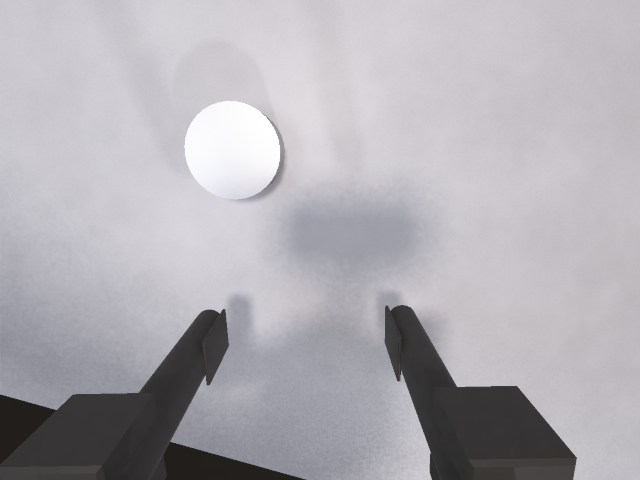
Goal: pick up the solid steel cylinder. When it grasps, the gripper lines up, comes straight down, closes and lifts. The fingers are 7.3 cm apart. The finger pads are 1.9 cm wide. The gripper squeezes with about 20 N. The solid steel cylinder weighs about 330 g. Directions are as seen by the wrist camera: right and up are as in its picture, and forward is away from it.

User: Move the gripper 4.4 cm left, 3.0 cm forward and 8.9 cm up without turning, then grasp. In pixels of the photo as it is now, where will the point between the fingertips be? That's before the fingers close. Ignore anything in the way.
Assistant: (227, 149)

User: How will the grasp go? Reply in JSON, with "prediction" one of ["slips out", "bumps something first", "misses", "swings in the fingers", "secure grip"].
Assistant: {"prediction": "secure grip"}
